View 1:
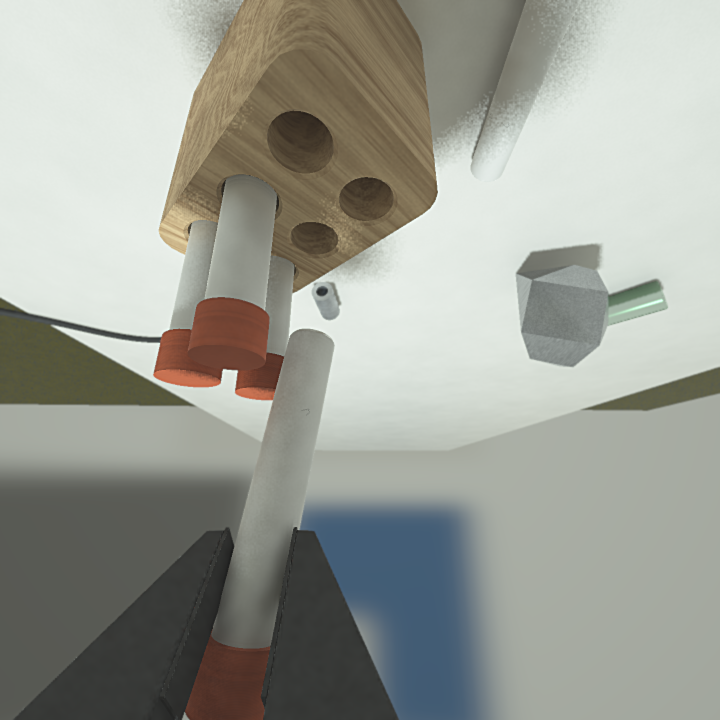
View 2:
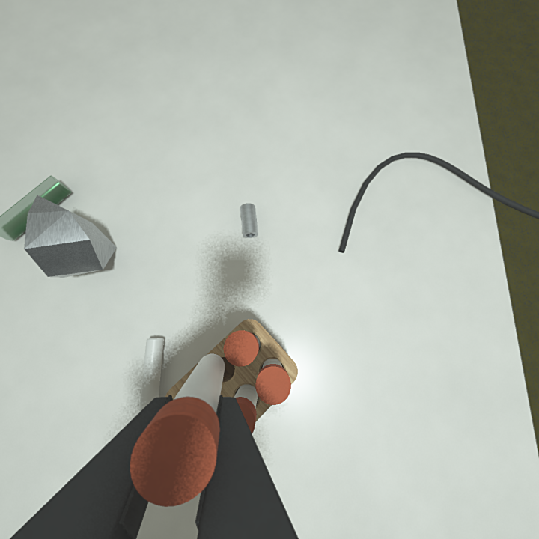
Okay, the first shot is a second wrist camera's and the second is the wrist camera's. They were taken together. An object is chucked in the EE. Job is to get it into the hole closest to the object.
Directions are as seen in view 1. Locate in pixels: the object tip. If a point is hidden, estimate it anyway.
[312, 339]
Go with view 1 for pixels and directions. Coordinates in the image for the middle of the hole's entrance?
[314, 241]
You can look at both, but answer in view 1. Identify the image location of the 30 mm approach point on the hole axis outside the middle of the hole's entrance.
[309, 329]
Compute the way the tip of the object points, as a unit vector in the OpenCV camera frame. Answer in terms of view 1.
[0.14, -0.89, 0.43]
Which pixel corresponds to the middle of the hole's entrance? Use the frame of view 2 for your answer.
[222, 369]
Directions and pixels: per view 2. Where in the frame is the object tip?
[211, 367]
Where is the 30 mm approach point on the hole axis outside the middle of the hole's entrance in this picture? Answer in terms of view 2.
[211, 377]
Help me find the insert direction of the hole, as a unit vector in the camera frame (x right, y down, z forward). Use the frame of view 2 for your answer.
[0.00, 0.25, 0.97]
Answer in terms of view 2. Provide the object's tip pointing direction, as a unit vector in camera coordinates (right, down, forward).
[-0.14, 0.16, 0.98]
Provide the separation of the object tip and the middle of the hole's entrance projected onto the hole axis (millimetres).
30.7 mm
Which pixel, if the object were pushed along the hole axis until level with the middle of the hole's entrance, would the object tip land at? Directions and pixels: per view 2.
[222, 360]
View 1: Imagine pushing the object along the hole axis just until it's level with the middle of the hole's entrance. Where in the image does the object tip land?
[317, 252]
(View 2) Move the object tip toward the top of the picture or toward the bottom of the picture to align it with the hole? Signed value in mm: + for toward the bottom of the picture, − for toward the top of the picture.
+5.1
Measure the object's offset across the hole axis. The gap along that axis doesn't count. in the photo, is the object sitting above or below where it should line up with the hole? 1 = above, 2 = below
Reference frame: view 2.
1
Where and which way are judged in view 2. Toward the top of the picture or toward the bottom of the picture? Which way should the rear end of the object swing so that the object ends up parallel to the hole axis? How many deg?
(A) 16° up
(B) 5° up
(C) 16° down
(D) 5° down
B
